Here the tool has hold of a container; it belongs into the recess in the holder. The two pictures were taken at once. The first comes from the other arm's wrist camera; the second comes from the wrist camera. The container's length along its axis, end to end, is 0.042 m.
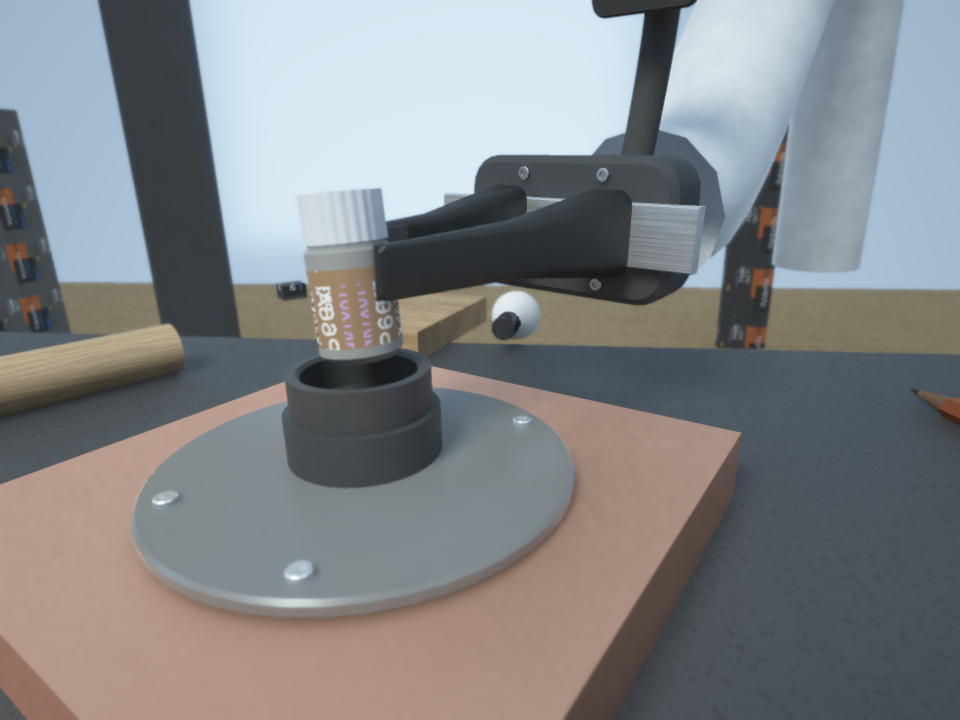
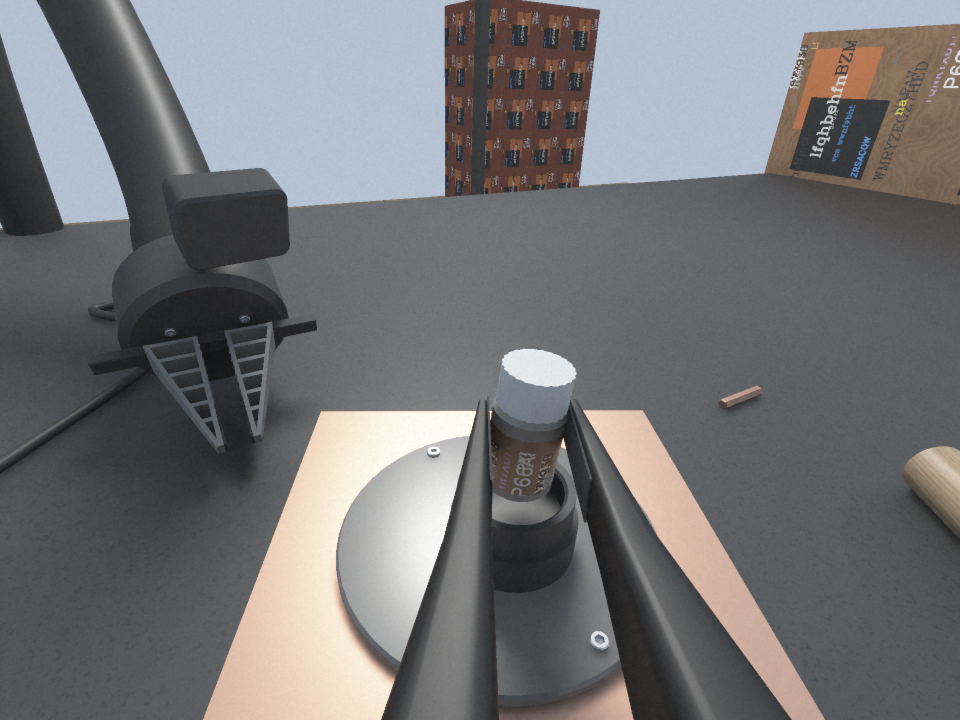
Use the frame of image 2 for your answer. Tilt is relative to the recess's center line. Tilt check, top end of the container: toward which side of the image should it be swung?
Left
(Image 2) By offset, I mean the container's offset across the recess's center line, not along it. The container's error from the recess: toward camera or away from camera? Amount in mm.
Toward camera, 1 mm.
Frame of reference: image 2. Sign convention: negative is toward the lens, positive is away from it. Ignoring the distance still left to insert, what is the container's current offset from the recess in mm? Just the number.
-1
